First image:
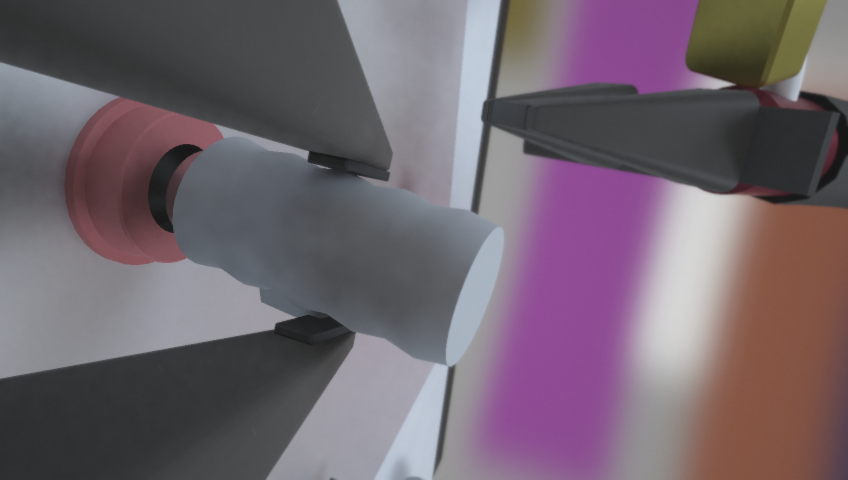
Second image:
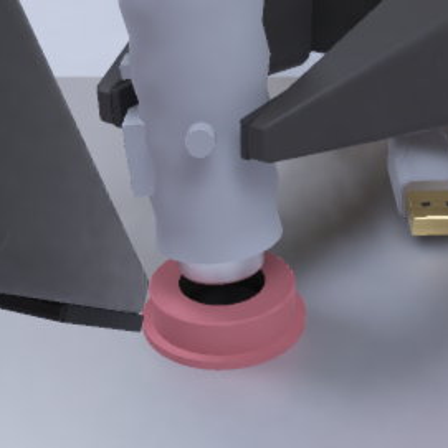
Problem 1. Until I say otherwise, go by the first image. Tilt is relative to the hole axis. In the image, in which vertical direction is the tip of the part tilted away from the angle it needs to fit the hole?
Up
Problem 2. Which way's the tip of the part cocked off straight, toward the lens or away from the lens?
Away
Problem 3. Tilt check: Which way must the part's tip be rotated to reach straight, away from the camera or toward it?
The tip must be rotated 2° toward the camera.
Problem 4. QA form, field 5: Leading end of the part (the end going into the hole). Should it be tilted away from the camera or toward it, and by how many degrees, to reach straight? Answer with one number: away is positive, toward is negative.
-2°
